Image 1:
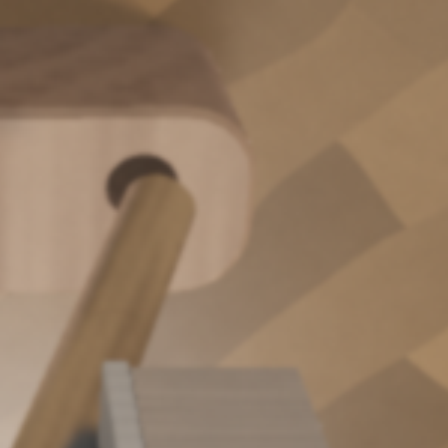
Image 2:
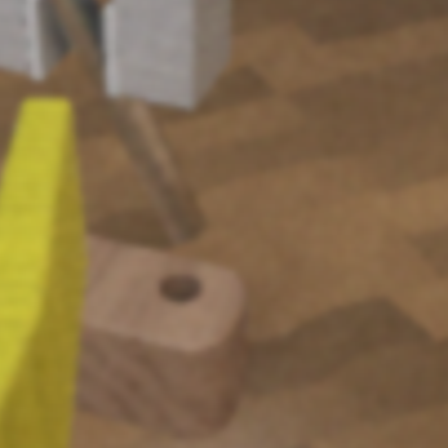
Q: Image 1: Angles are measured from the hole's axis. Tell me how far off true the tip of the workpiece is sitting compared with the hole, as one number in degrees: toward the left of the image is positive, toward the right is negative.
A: -20.8°
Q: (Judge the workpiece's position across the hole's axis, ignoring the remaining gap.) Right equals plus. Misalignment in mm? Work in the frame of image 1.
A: 1.4 mm
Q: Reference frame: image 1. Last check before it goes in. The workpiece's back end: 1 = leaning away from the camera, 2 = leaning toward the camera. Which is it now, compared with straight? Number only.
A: 1
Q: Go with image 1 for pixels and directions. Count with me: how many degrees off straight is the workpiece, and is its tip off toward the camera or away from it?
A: 1.6 degrees, toward the camera.
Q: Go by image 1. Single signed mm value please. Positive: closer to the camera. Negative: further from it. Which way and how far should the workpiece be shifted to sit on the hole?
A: -3.8
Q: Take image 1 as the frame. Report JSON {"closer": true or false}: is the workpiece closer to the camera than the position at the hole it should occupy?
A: {"closer": true}
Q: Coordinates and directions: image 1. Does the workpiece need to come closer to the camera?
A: No.
